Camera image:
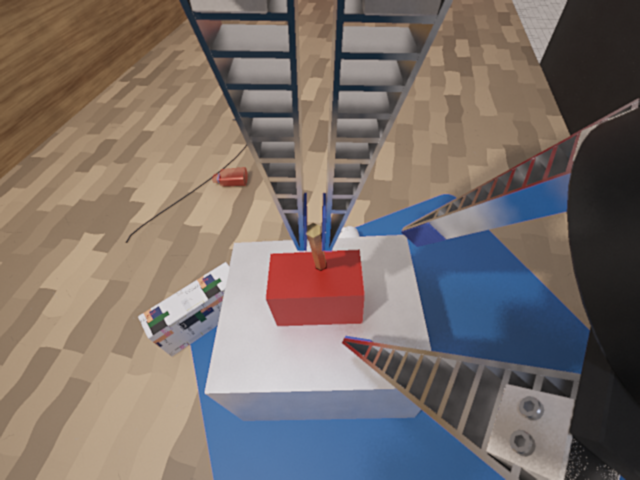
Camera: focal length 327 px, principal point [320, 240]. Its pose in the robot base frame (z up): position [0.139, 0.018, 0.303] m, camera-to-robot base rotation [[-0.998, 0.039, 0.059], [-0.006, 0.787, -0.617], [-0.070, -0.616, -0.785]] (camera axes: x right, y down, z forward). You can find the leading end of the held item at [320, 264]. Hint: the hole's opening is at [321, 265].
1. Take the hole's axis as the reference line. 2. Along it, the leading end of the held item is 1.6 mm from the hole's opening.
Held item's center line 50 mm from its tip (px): [315, 239]
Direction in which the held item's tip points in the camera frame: [0.06, 0.31, 0.95]
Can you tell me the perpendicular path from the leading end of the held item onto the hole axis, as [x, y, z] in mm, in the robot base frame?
[0.0, -0.2, 0.0]
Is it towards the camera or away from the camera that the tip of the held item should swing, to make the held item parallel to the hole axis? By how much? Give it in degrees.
Towards, 20 degrees
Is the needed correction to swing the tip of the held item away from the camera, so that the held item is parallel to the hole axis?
No
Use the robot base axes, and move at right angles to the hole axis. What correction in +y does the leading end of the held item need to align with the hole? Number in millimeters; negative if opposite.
-0.2
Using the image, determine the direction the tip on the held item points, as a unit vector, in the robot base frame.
[0.01, -0.34, -0.94]
